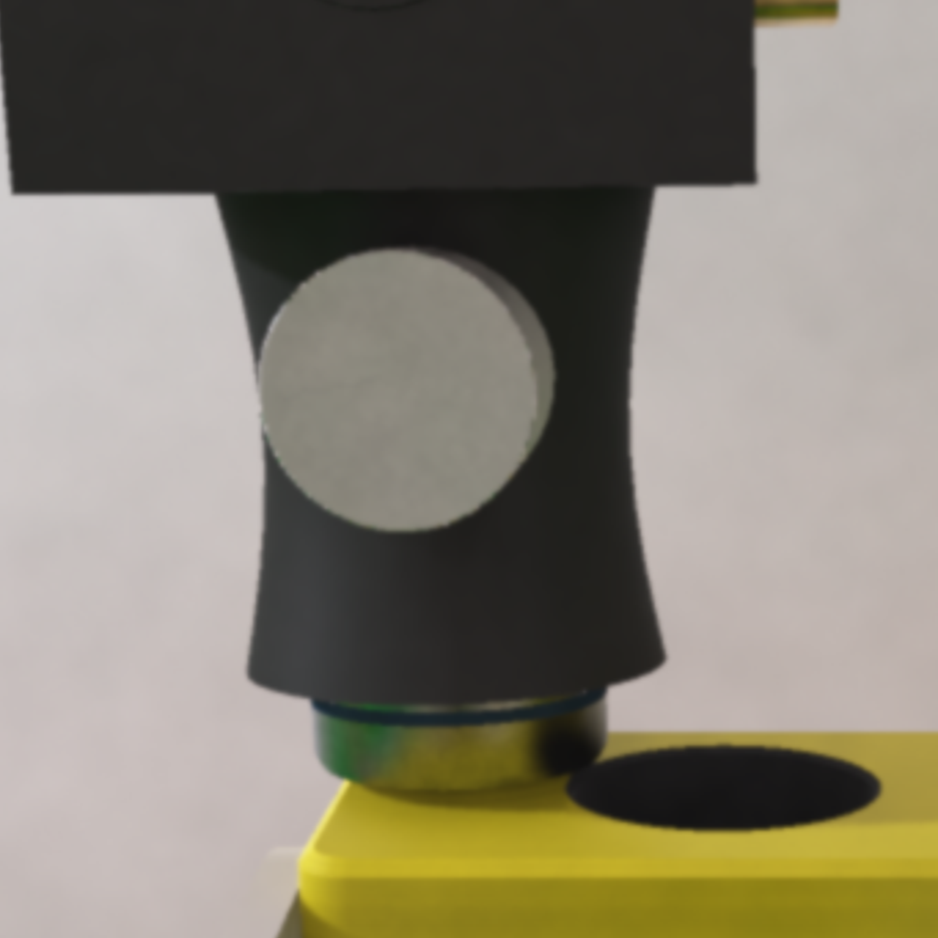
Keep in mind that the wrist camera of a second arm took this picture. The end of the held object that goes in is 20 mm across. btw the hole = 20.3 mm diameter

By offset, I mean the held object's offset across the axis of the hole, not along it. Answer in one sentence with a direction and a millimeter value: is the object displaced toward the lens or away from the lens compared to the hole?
It is displaced 4.7 mm away from the lens.

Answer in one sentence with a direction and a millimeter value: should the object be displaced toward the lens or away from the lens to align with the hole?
It should be displaced 4.7 mm toward the lens.

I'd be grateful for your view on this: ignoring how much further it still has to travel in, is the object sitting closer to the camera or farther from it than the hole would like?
farther

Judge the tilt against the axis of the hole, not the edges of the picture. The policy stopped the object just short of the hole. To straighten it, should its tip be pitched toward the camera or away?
Its tip should be pitched away from the camera.

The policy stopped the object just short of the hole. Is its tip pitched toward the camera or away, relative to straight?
Its tip is pitched toward the camera.

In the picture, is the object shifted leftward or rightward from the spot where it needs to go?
It's shifted leftward.

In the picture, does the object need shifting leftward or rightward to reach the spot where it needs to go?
It needs shifting rightward.
